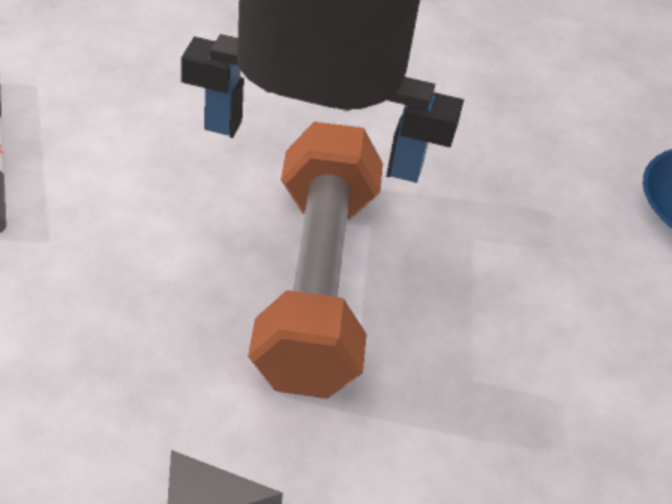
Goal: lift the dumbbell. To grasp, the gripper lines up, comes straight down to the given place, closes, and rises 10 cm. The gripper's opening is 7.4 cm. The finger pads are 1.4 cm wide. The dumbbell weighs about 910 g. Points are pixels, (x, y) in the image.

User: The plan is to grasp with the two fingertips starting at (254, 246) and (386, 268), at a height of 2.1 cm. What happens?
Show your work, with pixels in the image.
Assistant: Way in: clear.
The fingers overlap it by 1.6 cm from their tips.
Width at the pads: 2.4 cm
Once gripped, the pads press on it head-on.
Weight: about 910 g
Center of mass: (320, 252), 0.1 cm horizontally from the middle of where it's gripped
The pads can hold that.
Answer: It's held firmly, and lifts cleanly.
